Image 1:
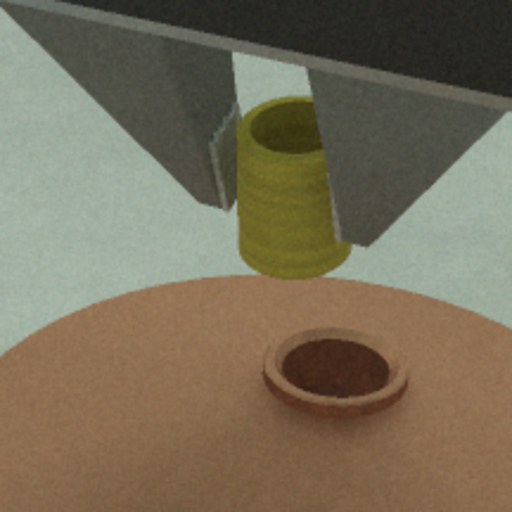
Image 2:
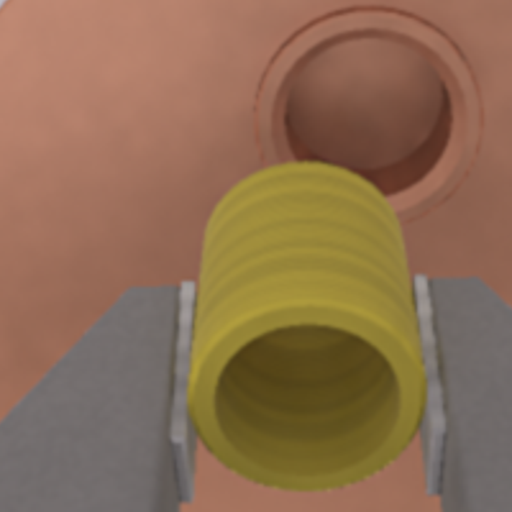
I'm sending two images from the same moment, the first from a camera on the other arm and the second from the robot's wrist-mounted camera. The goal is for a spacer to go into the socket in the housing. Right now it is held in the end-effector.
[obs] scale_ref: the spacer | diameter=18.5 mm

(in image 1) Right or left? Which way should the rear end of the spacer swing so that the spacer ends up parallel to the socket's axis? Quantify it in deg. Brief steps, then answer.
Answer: Leading end at (295, 244)
20 mm back along its center line: (296, 137)
If it were straight, that would be at (304, 128)
The difference has a component of 6.4 px left
At about 6.55 px/mm, that's 6.4 / 6.55 = 1.0 mm
Its rear end leans asin(1.0 / 20) = 3° that way, so its leading end points right
=> 3° right
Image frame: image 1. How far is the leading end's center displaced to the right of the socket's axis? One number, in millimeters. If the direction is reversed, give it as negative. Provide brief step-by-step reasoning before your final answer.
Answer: Leading end at (295, 244), socket at (336, 361)
Gap along the axis ≈ 23.1 mm
Pushed straight in, it lands at (285, 362)
Its miss has a component of 50.5 px left
Scale that way ≈ 5.8 px/mm
Offset = 50.5 / 5.8 = 8.7 mm
=> -8.7
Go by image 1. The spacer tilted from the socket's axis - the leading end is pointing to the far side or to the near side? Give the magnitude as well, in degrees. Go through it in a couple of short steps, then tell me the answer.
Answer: If it were straight, the spacer would be seen about 61° from end-on
It's seen about 53° from end-on
Its rear end leans 61 - 53 = 8° to the near side, so its leading end points to the far side
=> 8° to the far side
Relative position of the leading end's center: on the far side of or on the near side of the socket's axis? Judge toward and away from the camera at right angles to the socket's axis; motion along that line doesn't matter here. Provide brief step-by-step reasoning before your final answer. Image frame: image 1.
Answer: Image 1: leading end at (295, 244), socket at (336, 361)
Image 2: leading end at (303, 250), socket at (369, 124)
Let g be the gap along the axis, d the offset away from image 1's camera, and s the offset to the right in image 1
s ≈ -8.7 mm
In image 1 it looks 18.3 mm out along the axis: 0.83 g + 0.55 d + 0.01 s = 18.3
In image 2 it looks 10.3 mm out along the axis: 0.31 g - 0.93 d - 0.19 s = 10.3
Solving: g = 23.2 mm, d = -1.6 mm
=> Near side
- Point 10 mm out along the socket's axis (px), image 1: (341, 312)
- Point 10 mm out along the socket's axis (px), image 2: (375, 154)
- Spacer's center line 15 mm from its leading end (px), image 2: (306, 348)
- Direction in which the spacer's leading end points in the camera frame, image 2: [-0.02, -0.40, 0.92]
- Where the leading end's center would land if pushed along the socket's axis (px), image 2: (301, 165)
